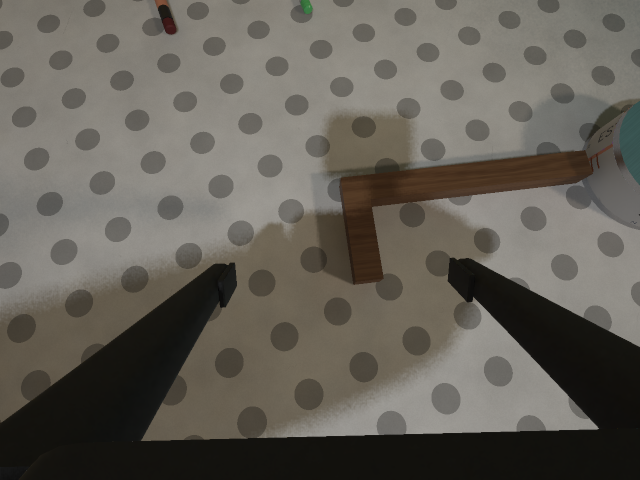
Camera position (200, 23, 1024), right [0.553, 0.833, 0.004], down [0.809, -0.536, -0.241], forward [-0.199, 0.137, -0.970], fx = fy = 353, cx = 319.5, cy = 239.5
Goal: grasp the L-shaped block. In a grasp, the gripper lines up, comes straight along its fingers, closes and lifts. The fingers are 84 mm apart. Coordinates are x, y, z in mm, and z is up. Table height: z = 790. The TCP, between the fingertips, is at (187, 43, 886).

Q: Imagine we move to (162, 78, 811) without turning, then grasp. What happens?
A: A finger catches its edge, and pushes it aside.

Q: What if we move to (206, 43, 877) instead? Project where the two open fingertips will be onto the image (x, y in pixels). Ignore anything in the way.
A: (264, 314) and (468, 310)

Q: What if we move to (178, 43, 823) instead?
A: (252, 277) and (399, 274)
